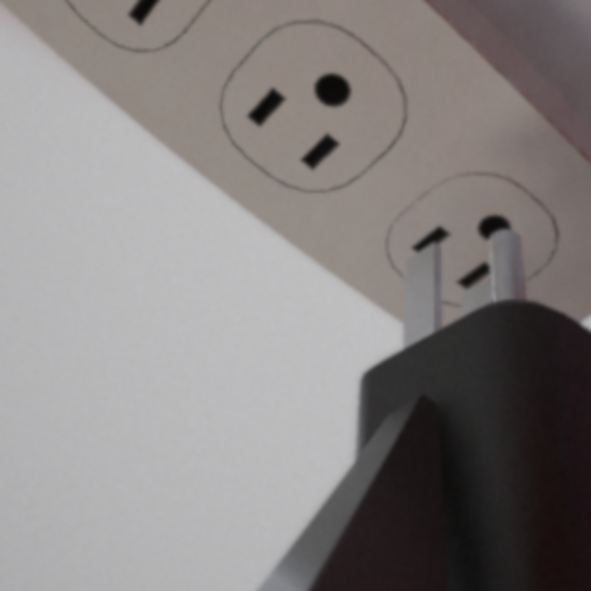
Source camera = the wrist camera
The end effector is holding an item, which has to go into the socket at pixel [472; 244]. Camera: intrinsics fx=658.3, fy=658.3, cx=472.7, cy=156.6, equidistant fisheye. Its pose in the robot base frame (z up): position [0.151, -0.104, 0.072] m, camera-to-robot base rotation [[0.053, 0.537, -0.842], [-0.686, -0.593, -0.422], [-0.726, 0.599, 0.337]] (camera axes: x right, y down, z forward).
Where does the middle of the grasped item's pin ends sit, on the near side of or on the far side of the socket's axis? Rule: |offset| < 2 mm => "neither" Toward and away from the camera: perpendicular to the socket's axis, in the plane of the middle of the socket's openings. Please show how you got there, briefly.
Tip at (476, 255), socket at (472, 244)
Gap along the axis ≈ 22.8 mm
Pushed straight in, it lands at (472, 176)
Its miss has a component of 68.7 px to the near side
Scale that way ≈ 4.29 px/mm
Offset = 68.7 / 4.29 = 16.0 mm
Final answer: Near side
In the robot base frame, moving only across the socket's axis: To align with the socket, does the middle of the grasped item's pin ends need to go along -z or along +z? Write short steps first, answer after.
Move right ≈ -0.6 mm, along [0.03, -0.66, -0.75]
Move to the far side ≈ 16.0 mm, along [0.03, -0.75, 0.66]
z: -0.6 × -0.75 + 16.0 × 0.66 = 11.0 mm
Final answer: +z
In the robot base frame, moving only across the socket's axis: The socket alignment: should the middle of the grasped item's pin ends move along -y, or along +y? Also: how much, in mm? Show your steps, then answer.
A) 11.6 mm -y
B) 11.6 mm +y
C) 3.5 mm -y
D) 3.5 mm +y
Move right ≈ -0.6 mm, along [0.03, -0.66, -0.75]
Move to the far side ≈ 16.0 mm, along [0.03, -0.75, 0.66]
y: -0.6 × -0.66 + 16.0 × -0.75 = -11.6 mm
Final answer: A
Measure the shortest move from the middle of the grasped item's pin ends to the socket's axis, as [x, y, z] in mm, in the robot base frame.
[0.4, -11.6, 11.1]
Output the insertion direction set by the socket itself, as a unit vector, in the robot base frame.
[-1.00, -0.04, 0.00]
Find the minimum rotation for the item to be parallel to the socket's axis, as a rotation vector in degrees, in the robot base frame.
[0, 7, 9]
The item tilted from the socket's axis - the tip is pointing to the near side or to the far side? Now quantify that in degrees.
Near side, 11 degrees
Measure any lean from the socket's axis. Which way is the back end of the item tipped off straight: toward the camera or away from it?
The back end is tipped away from the camera.
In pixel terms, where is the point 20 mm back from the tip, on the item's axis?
(482, 368)
